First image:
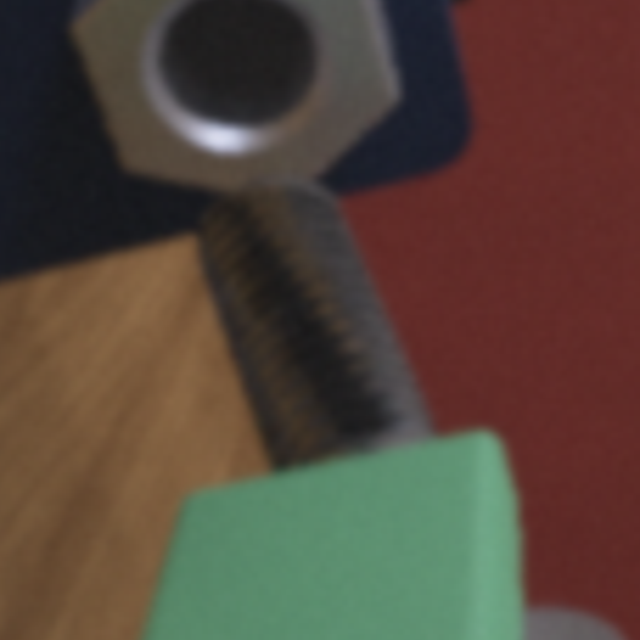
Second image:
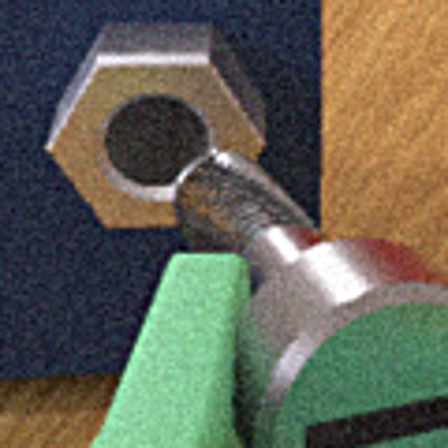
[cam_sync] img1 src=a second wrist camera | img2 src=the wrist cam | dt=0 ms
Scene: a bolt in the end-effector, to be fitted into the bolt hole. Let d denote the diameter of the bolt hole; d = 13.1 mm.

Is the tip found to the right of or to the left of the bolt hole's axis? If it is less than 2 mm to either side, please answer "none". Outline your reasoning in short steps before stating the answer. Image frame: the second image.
Tip at (220, 196), bolt hole at (156, 147)
Gap along the axis ≈ 12.6 mm
Pushed straight in, it lands at (222, 145)
Its miss has a component of 65.3 px right
Scale that way ≈ 7.97 px/mm
Offset = 65.3 / 7.97 = 8.2 mm
Answer: right

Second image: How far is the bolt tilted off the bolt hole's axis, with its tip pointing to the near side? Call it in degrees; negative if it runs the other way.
-13

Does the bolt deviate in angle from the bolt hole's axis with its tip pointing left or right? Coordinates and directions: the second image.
left
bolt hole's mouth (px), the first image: (238, 67)
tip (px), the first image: (267, 229)
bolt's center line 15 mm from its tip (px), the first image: (320, 365)
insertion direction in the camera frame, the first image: [-0.11, -0.50, 0.86]
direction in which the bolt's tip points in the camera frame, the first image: [-0.35, -0.65, 0.67]
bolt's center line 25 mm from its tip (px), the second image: (279, 272)
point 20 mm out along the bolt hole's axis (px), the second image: (144, 231)
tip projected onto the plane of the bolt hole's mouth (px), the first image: (267, 151)

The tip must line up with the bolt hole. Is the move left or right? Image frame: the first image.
left

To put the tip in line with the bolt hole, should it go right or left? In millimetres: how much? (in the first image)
left, 2.4 mm
